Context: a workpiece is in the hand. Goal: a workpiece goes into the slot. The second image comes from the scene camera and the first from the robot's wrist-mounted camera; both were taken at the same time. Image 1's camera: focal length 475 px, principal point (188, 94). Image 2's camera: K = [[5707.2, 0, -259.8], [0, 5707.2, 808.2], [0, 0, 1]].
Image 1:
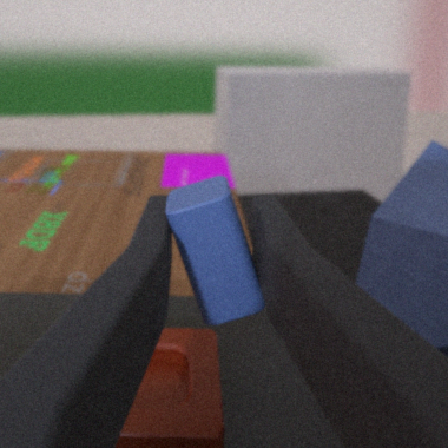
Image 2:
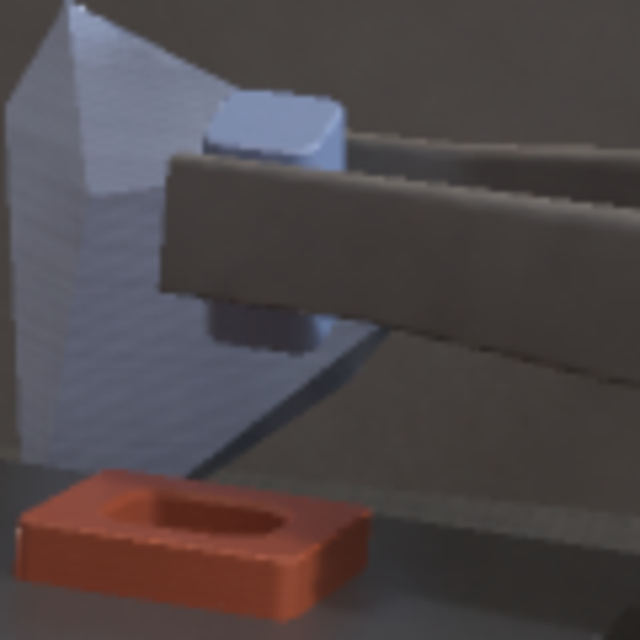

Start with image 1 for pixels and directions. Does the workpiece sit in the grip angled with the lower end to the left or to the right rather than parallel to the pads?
Right

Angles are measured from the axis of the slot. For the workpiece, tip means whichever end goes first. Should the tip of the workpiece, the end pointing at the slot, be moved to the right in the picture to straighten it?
No

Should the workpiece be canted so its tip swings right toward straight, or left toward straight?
Left

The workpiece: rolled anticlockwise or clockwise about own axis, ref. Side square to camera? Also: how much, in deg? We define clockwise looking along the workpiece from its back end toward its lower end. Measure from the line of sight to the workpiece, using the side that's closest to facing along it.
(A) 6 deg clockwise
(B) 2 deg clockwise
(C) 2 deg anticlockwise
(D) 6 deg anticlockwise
A

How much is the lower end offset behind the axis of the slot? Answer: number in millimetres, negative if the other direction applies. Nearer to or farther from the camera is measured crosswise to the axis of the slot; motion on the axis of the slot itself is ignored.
-1.5

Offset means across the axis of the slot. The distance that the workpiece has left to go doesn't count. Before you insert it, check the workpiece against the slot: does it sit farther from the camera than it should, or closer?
Closer

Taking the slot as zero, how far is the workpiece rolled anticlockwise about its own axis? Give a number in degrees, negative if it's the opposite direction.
0
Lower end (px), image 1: (233, 301)
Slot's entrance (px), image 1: (148, 372)
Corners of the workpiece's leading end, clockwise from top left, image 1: (204, 292), (257, 277), (266, 310), (206, 328)
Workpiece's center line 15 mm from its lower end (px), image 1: (213, 242)
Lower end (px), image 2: (274, 322)
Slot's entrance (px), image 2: (197, 512)
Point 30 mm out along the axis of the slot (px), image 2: (219, 262)
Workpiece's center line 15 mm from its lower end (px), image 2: (273, 211)
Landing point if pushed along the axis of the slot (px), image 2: (259, 484)
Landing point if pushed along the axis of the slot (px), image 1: (230, 379)

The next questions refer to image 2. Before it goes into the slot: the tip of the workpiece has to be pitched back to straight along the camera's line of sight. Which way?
Toward the lens
